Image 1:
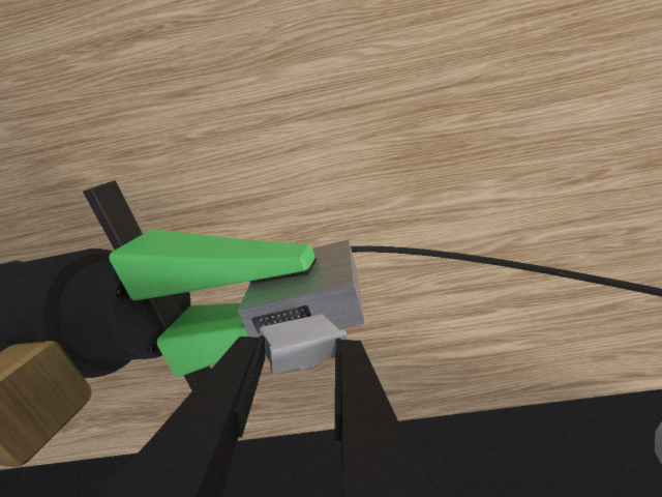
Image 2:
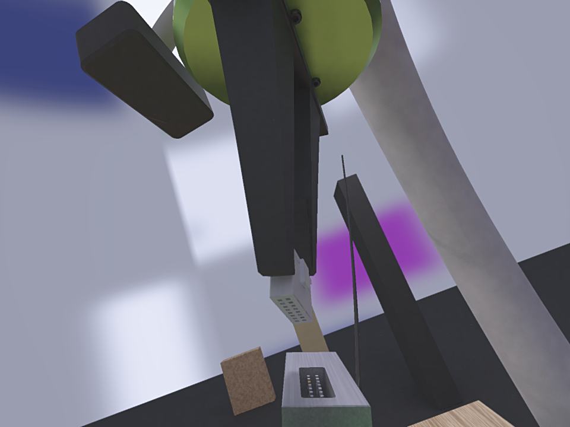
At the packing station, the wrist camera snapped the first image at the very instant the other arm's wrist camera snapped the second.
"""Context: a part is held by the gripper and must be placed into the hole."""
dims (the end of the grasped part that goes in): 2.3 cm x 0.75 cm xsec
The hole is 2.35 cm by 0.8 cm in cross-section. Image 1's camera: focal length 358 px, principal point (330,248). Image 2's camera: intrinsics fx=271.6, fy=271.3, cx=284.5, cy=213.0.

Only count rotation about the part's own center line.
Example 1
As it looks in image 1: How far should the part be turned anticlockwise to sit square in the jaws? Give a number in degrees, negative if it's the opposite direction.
-2
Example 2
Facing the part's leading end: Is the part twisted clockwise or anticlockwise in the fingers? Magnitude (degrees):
clockwise, 2°
